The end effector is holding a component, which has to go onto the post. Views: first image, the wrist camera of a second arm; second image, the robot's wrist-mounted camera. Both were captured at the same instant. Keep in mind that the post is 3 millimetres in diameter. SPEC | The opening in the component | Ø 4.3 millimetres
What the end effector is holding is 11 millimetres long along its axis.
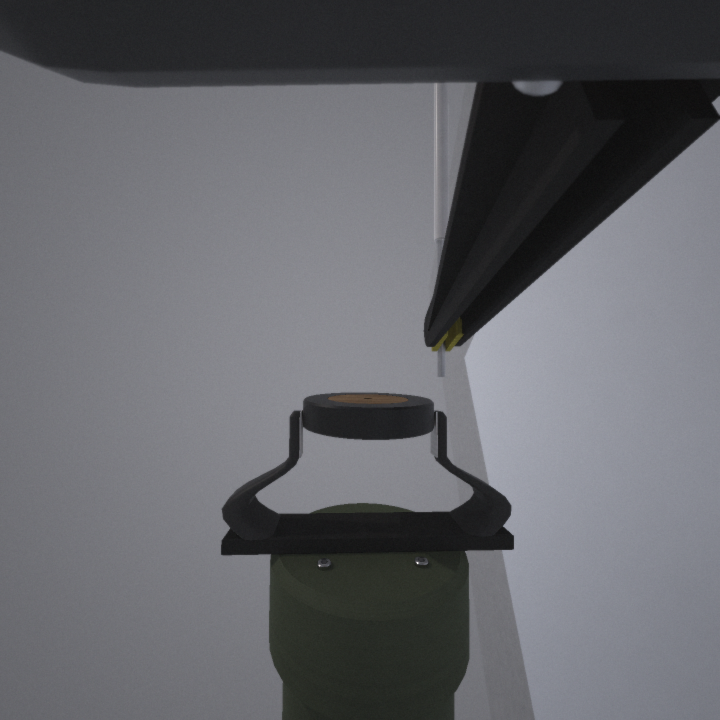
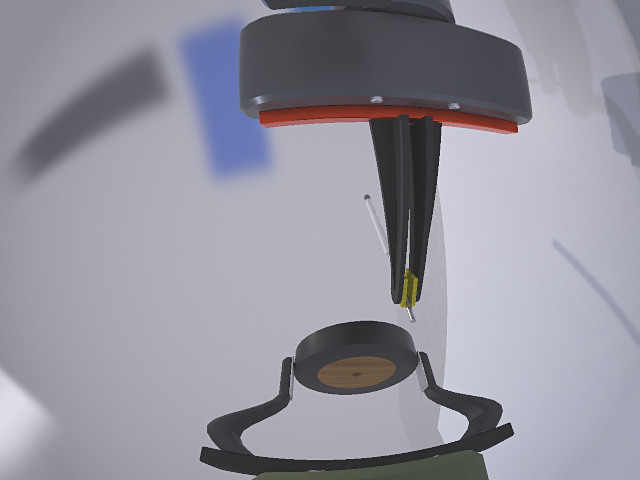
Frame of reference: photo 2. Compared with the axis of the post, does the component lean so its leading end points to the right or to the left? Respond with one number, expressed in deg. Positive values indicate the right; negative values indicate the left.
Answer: +0.8
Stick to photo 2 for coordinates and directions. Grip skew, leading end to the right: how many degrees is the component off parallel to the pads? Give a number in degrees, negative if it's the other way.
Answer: +0.1
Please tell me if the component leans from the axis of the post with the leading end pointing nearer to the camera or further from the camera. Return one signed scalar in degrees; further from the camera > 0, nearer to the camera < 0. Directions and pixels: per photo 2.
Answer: -2.2
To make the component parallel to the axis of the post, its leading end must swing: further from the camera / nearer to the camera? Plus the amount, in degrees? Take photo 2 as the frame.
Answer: Further, 2.2 deg
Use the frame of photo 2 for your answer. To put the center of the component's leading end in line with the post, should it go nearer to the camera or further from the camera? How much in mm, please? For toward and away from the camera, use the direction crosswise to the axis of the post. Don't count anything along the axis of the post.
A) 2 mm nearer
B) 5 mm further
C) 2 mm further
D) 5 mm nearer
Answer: A
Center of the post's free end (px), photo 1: x=441, y=376
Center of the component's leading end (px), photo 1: x=367, y=398
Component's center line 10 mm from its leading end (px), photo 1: x=367, y=421
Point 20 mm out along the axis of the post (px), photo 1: x=441, y=427
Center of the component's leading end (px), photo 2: x=354, y=353
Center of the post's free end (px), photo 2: x=413, y=321
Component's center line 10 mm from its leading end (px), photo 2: x=356, y=373
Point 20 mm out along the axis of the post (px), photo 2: x=424, y=356
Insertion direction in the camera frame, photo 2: [0.00, -0.54, 0.84]
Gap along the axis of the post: 9 mm
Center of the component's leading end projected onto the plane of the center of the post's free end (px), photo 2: x=353, y=337
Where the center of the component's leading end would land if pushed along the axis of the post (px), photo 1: x=367, y=376
